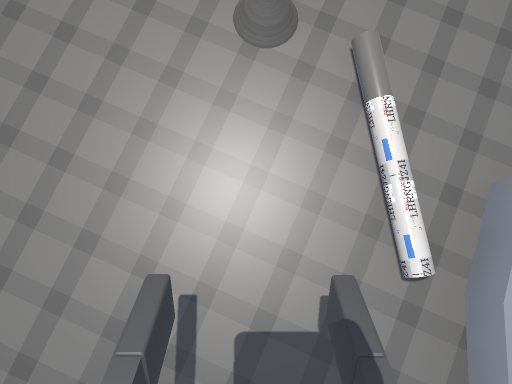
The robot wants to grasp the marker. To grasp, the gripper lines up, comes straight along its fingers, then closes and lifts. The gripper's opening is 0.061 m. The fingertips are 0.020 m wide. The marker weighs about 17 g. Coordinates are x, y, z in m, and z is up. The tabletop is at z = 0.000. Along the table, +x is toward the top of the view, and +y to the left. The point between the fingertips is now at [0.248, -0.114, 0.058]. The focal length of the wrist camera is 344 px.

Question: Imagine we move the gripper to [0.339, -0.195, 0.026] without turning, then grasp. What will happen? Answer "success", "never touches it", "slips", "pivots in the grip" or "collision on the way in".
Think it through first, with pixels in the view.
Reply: Open fingertips: [347, 107] and [462, 109]
Their height above the table: 0.026 m
Way in: clear.
Between the pads: nothing. They close 0.006 m short of it.
Answer: never touches it
